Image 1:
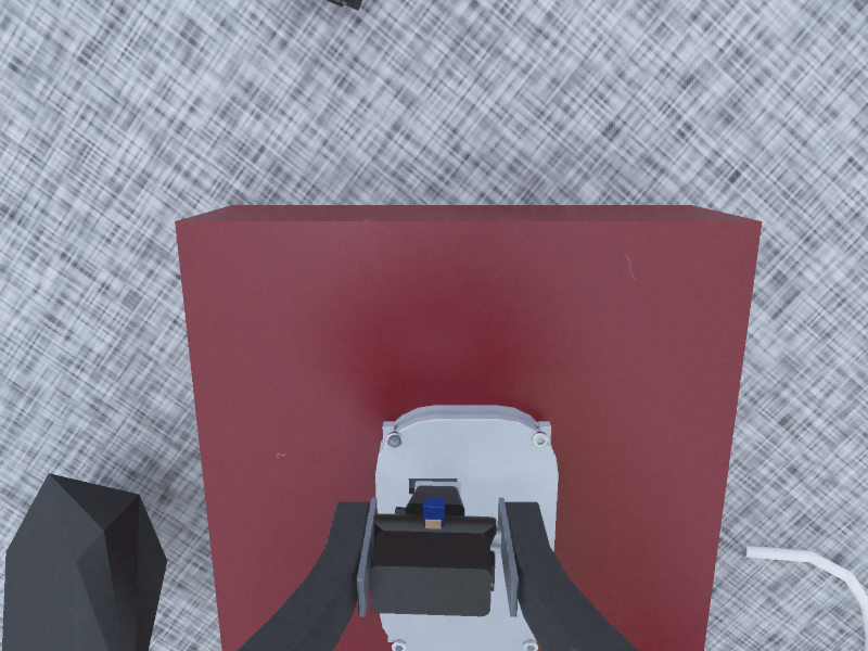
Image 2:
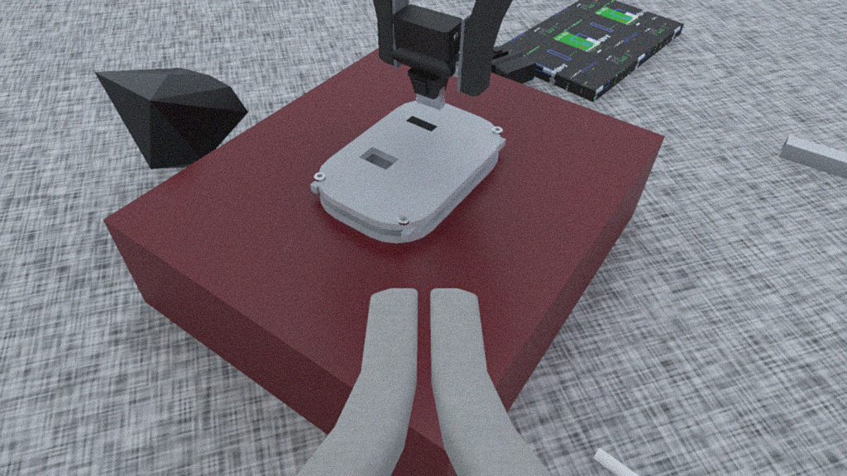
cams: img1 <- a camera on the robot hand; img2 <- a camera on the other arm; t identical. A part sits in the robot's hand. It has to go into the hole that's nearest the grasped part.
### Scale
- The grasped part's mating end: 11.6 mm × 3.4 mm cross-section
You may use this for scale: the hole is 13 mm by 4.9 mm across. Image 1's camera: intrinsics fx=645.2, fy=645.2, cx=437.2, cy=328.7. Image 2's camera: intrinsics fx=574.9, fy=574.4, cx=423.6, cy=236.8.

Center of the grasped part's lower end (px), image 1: (438, 487)
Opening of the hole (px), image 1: (433, 486)
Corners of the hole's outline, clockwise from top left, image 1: (408, 478), (457, 478), (457, 494), (408, 494)
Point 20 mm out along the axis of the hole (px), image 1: (432, 528)
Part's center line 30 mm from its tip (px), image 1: (432, 567)
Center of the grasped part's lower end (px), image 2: (430, 104)
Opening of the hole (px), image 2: (421, 123)
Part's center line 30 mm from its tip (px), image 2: (427, 36)
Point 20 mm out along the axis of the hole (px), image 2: (423, 80)
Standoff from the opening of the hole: 7.8 mm
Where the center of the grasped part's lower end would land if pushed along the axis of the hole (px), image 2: (430, 120)
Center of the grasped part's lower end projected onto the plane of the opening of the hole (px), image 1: (438, 472)
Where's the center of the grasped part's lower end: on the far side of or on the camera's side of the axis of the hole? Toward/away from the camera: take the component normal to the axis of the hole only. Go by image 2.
Far side
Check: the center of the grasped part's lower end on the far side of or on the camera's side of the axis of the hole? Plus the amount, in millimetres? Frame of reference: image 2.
Far side, 2.8 mm
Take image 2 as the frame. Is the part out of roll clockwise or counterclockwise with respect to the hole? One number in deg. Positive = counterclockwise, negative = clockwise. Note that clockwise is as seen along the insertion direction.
0
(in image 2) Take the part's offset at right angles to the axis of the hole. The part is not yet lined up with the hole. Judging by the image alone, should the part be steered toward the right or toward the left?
Toward the left
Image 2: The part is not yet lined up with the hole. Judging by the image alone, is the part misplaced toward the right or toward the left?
Toward the right
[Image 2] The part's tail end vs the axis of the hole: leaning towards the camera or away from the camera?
Towards
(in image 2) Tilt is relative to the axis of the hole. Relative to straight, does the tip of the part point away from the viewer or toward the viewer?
away
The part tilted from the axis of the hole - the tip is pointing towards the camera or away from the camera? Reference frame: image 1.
Towards
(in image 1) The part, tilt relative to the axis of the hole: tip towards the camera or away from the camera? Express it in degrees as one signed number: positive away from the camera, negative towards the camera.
-4
